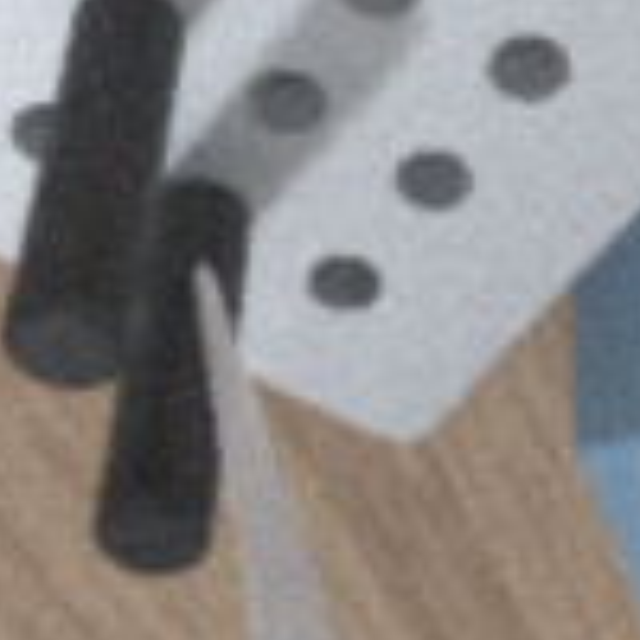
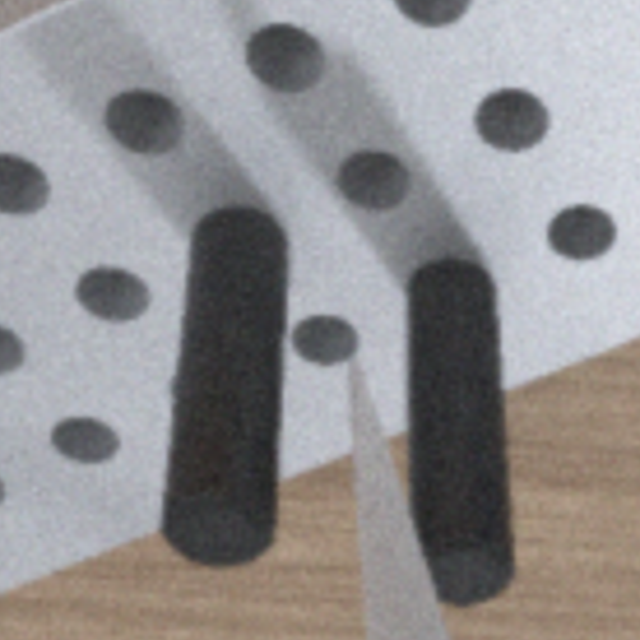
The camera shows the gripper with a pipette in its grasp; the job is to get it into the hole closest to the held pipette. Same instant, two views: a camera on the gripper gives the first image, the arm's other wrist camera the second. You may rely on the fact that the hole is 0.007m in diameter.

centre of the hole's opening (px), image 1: (286,102)
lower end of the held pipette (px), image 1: (202,272)
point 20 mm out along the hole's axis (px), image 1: (267,260)
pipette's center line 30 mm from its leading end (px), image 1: (270,547)
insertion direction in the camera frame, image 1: [0.00, -0.73, 0.68]
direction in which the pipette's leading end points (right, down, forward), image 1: [-0.26, -0.71, 0.66]
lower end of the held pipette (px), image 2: (354,366)
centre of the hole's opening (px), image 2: (374,180)
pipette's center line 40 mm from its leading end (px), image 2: (406,632)
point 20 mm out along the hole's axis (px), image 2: (373,319)
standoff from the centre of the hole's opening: 21 mm
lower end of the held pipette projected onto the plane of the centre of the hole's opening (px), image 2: (356,220)
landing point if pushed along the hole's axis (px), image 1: (227,105)
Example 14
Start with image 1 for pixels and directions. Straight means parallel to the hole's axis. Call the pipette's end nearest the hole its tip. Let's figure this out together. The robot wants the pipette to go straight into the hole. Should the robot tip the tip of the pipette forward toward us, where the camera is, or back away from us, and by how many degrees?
Forward toward us, 3.1 degrees.
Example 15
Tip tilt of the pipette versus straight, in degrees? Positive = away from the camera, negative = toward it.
+3.1°
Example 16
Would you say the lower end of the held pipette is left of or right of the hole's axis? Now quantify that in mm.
left, 5 mm
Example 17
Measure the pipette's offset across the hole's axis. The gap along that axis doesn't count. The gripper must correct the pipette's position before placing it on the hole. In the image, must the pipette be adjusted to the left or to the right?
To the right
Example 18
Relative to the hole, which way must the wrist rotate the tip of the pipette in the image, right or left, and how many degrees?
Right, 14.6 degrees
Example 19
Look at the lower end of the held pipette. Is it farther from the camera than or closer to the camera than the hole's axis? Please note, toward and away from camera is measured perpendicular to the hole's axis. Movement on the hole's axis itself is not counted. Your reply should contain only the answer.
farther
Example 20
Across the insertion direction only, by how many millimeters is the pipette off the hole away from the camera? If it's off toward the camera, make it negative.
+1 mm
